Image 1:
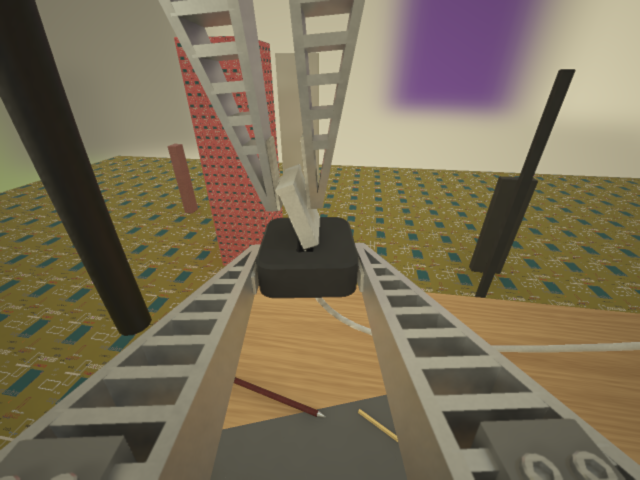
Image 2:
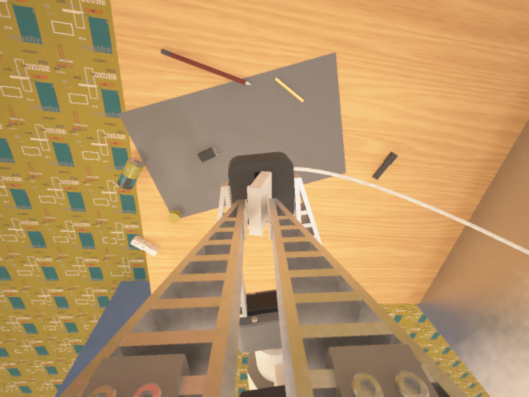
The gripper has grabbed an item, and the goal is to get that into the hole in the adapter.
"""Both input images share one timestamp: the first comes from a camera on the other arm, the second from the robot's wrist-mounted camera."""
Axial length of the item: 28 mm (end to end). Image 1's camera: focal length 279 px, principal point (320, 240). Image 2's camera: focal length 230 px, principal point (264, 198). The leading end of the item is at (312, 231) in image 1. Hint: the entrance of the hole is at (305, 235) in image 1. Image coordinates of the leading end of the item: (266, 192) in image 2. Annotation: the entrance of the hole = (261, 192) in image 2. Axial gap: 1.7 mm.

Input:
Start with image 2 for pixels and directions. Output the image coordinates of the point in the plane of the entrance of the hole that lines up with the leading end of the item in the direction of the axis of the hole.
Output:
(266, 191)
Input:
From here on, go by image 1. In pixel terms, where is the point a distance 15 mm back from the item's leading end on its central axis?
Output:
(300, 203)
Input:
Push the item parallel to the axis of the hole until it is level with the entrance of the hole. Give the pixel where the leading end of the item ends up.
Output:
(312, 234)
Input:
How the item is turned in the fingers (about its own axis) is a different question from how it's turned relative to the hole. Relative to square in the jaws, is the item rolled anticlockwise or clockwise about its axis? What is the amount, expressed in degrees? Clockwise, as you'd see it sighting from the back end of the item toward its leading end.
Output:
0 degrees
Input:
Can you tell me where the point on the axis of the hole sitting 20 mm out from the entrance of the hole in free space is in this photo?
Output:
(304, 194)
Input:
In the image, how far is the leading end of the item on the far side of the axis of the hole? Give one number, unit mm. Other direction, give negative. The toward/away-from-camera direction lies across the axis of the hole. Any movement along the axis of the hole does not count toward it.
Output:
0.6
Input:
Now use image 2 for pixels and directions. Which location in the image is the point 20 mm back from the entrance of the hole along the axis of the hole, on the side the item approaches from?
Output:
(264, 206)
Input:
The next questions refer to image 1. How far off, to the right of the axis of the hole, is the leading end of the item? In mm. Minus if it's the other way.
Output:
3.2
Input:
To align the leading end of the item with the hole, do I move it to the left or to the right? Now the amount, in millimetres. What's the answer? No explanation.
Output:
3.2 mm left
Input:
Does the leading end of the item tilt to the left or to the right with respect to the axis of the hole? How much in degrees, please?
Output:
20 degrees right
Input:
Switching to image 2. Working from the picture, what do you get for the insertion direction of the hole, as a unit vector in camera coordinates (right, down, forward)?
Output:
[-0.11, -0.43, 0.89]
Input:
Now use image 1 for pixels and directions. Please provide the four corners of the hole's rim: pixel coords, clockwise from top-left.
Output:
(299, 222), (313, 222), (313, 252), (296, 252)
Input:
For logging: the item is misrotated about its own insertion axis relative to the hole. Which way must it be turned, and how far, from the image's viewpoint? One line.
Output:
counterclockwise 3 degrees
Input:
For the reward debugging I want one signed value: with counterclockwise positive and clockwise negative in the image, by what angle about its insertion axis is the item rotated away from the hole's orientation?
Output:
-3°
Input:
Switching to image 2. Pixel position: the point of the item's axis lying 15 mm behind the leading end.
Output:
(260, 202)
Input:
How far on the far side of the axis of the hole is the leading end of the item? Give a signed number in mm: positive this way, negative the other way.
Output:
-0.2
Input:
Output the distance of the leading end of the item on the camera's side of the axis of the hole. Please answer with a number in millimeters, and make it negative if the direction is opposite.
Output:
0.2
